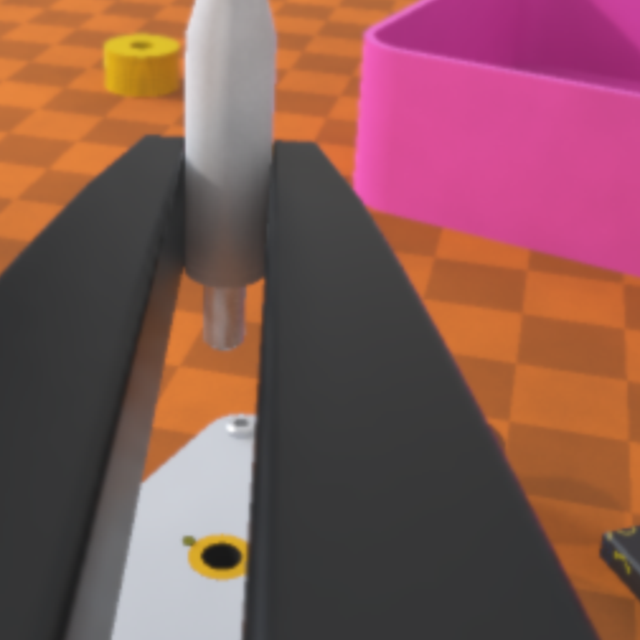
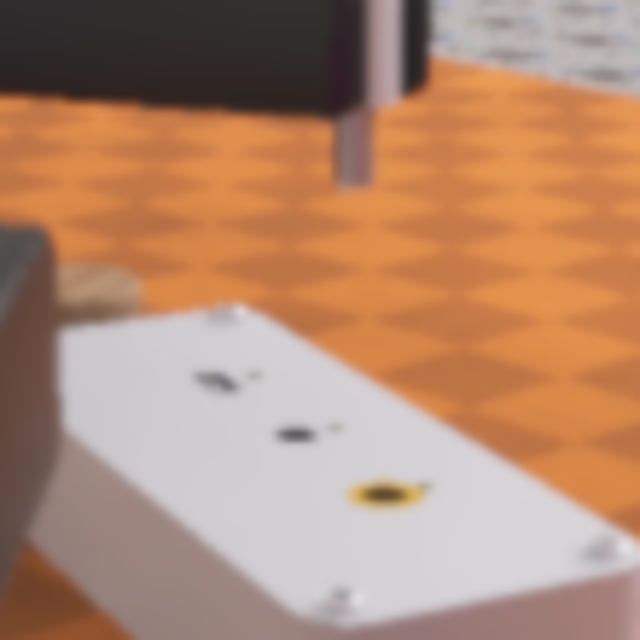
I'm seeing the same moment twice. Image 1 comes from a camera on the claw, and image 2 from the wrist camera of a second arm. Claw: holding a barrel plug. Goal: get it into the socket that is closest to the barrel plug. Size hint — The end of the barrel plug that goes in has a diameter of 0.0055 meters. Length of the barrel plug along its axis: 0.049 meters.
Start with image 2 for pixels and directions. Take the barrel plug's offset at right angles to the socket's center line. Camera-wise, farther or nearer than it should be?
Farther

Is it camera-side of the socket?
No.

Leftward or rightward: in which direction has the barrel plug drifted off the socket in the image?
Leftward
